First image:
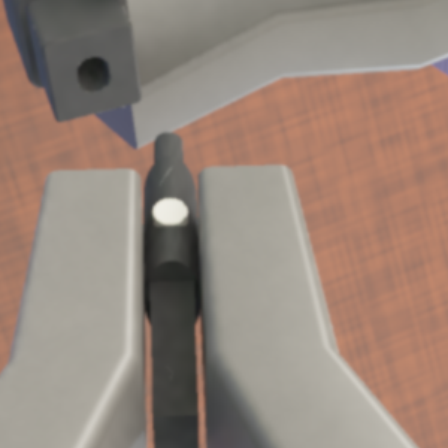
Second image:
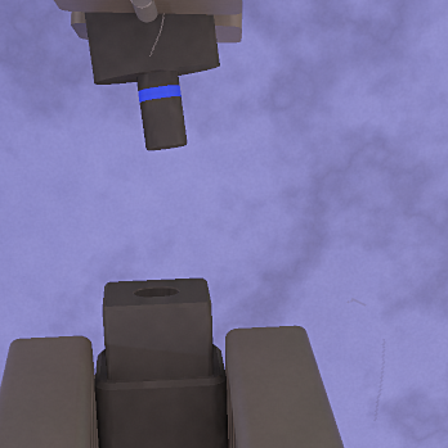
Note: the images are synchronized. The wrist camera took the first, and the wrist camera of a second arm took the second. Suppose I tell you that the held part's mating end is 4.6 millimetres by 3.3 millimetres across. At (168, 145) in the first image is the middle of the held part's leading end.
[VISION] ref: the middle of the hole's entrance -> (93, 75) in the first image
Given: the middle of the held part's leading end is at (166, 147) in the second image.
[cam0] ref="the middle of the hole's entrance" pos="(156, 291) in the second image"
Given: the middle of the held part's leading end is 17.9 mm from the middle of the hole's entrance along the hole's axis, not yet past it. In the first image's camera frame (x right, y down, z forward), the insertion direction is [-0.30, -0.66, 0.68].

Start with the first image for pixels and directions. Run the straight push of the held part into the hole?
Not yet. Swing the held part's rear end 16 deg to the right and 2 deg toward the viewer, pivoting on its tip. Turn it 3 deg anticlockwise, as seen from its rear end. Move the held part 5 mm to the left and 1 mm away from the viewer. Then guide it straight in.
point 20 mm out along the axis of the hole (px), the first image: (137, 180)
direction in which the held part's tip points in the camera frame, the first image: [-0.04, -0.77, 0.64]
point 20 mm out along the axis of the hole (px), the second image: (148, 123)
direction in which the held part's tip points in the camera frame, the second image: [0.13, 0.99, 0.09]
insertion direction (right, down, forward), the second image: [0.04, 0.93, 0.36]
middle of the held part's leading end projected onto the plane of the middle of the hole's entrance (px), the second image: (173, 301)
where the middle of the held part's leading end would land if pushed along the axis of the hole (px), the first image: (127, 53)
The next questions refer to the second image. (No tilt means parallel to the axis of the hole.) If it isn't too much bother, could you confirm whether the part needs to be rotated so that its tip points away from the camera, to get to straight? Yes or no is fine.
Yes
